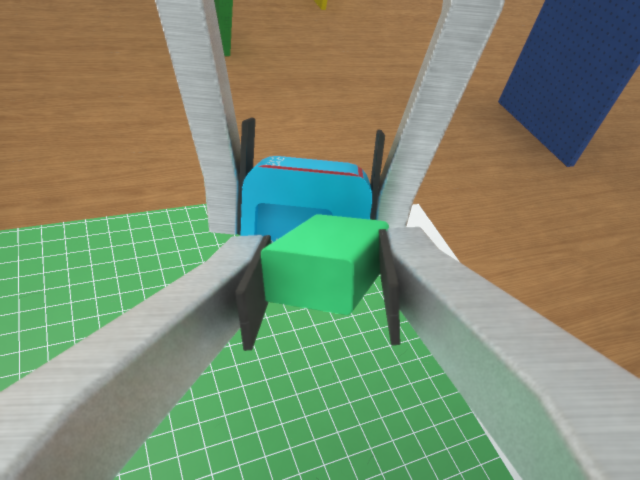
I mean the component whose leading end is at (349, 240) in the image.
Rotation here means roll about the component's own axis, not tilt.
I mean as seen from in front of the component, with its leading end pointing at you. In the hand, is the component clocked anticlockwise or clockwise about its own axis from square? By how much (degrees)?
5° anticlockwise
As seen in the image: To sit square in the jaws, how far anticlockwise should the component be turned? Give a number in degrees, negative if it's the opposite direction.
5
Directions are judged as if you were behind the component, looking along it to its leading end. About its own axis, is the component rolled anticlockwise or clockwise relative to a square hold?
clockwise
